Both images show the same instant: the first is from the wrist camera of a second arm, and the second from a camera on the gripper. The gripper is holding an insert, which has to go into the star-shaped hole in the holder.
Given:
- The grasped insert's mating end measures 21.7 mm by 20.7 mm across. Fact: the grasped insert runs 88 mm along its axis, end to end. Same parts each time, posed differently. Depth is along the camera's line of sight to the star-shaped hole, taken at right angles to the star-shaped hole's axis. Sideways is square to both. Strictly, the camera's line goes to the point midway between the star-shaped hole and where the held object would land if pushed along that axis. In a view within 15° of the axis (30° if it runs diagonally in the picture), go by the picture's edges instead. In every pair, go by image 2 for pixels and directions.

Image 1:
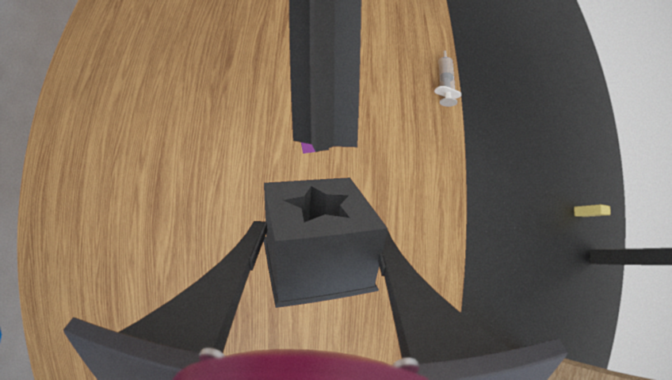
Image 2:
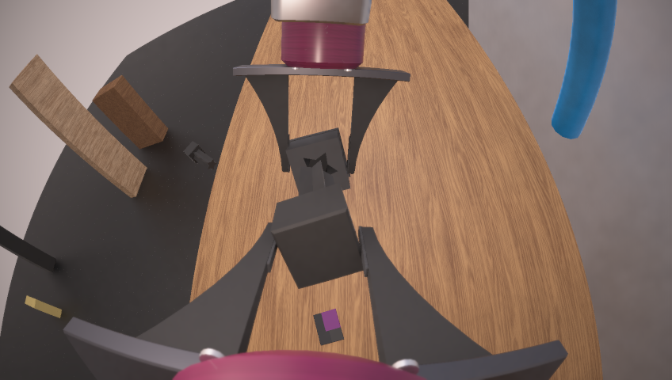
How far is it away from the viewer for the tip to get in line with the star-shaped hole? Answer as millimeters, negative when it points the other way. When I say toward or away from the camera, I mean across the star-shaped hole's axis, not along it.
4.2
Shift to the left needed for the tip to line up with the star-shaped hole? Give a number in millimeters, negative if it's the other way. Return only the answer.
-1.7
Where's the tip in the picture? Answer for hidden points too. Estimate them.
(315, 176)
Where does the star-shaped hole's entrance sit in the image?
(318, 169)
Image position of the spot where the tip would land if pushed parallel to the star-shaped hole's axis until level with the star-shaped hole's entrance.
(317, 164)
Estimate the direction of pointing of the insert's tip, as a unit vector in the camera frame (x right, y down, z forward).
[-0.09, -0.37, 0.93]
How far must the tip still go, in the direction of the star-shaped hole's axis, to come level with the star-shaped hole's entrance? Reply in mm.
26.7 mm

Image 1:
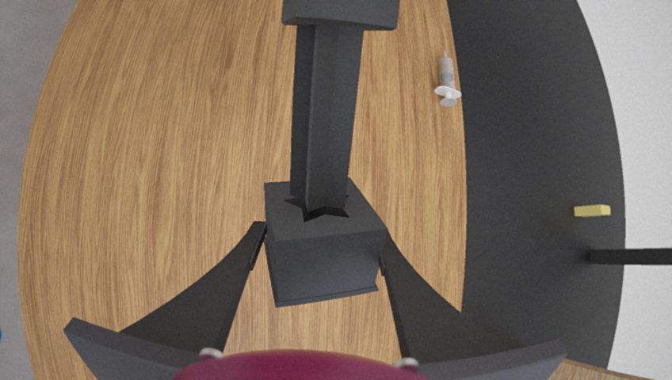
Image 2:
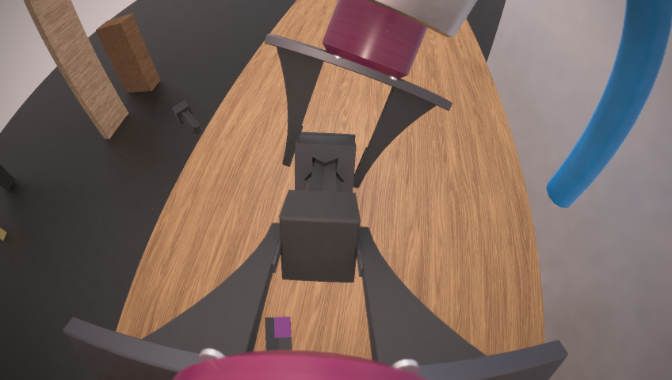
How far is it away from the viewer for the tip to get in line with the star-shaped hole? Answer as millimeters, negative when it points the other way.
0.0
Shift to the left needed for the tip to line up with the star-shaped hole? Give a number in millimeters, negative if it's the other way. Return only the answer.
0.0
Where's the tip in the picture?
(324, 175)
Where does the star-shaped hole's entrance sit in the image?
(324, 174)
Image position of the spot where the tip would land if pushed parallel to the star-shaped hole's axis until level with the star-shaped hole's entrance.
(324, 174)
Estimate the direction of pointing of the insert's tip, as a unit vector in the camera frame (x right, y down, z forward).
[-0.01, -0.37, 0.93]
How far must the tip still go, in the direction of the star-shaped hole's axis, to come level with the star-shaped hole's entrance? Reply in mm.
2.6 mm

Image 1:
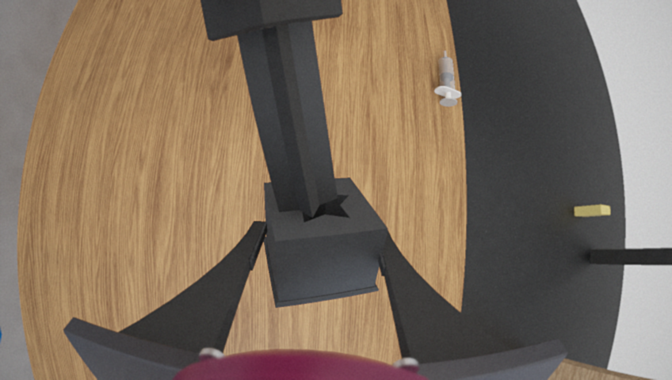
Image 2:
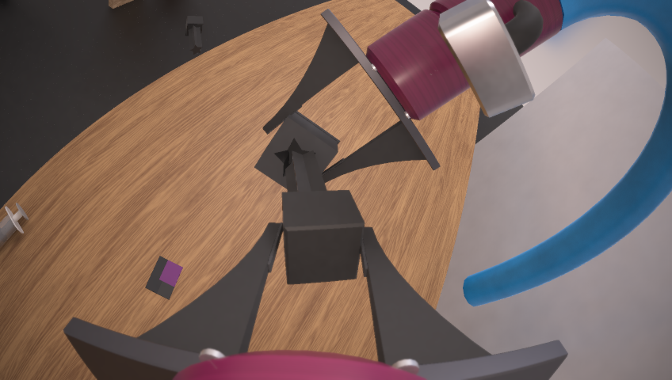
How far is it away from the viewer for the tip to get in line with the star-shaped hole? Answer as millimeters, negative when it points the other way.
-0.2
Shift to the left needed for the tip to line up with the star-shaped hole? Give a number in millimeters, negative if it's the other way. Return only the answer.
5.3
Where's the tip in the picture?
(302, 163)
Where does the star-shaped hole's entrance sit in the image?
(294, 159)
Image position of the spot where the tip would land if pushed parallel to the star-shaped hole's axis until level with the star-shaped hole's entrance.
(302, 162)
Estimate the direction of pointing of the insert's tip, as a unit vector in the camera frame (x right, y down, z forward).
[-0.19, -0.48, 0.86]
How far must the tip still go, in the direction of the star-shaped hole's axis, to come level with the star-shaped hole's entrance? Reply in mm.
2.6 mm

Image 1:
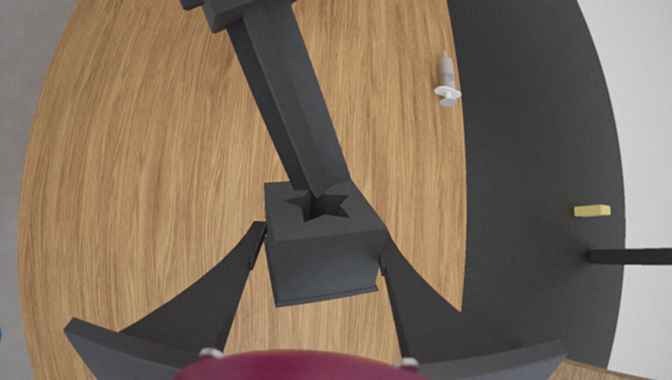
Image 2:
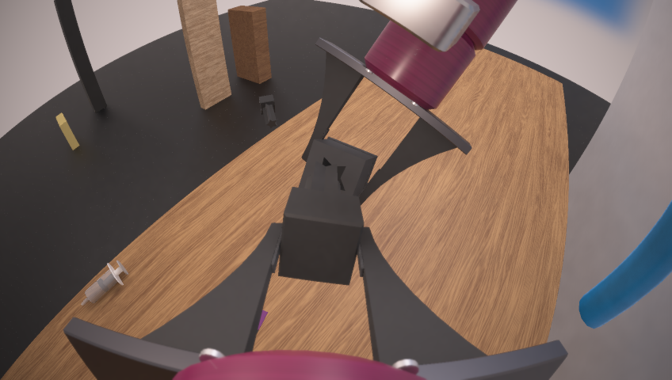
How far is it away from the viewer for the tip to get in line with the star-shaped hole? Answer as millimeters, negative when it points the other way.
1.4
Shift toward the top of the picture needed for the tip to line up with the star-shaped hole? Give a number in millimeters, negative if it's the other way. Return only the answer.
-2.1
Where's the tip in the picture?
(324, 175)
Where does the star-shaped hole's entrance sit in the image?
(329, 177)
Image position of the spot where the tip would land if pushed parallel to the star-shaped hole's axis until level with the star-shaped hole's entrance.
(330, 173)
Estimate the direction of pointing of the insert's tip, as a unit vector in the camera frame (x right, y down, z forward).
[-0.01, -0.37, 0.93]
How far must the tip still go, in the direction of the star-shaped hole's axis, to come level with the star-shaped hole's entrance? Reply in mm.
11.1 mm

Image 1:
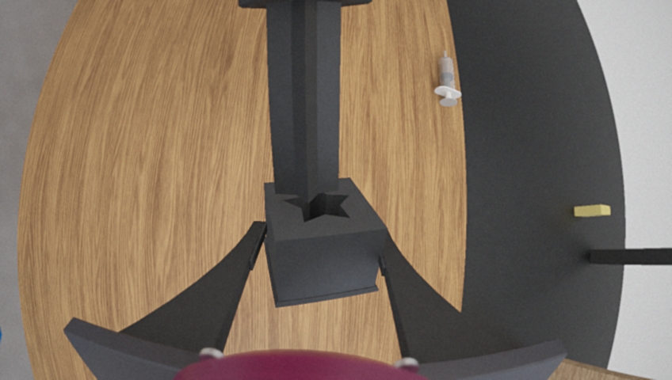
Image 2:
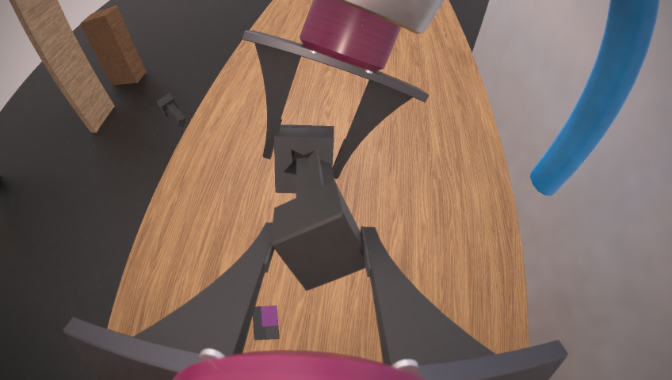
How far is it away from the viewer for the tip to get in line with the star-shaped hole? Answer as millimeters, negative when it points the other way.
4.2
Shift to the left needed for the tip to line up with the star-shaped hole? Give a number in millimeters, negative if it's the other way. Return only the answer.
5.9
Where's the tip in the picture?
(312, 166)
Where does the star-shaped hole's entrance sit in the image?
(303, 166)
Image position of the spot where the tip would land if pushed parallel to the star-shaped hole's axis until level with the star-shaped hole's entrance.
(312, 161)
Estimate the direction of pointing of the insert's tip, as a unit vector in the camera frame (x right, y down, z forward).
[-0.11, -0.46, 0.88]
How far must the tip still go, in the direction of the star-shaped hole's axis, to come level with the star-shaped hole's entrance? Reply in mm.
9.2 mm

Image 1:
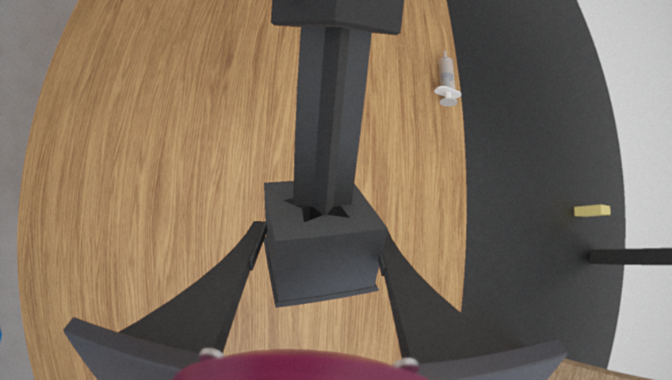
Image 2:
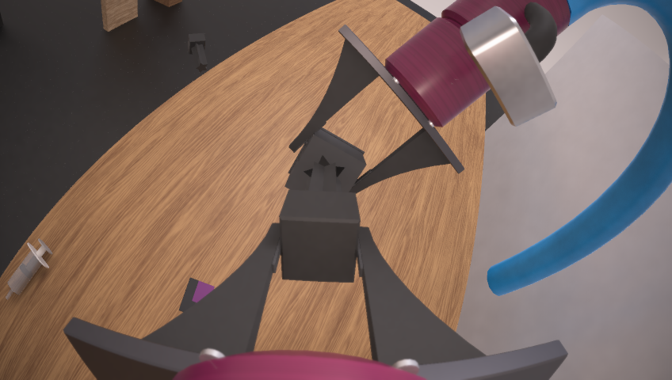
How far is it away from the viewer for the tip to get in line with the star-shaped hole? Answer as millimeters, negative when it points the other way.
0.7
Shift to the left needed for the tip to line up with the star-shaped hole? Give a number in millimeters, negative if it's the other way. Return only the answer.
-0.4
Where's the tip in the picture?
(324, 175)
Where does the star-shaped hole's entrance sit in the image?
(324, 175)
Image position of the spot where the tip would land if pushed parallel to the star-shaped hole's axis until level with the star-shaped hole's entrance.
(324, 174)
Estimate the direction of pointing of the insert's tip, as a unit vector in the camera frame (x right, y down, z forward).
[-0.01, -0.37, 0.93]
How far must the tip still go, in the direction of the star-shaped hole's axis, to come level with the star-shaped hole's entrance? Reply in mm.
1.9 mm
